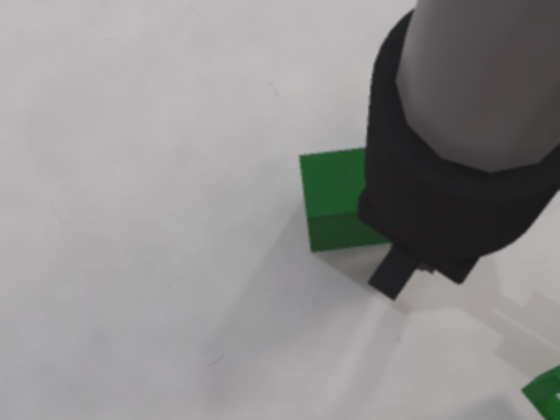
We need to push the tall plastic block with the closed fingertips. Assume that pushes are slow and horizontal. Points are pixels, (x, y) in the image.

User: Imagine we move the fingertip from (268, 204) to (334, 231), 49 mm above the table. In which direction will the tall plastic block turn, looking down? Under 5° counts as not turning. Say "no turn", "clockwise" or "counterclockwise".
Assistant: counterclockwise
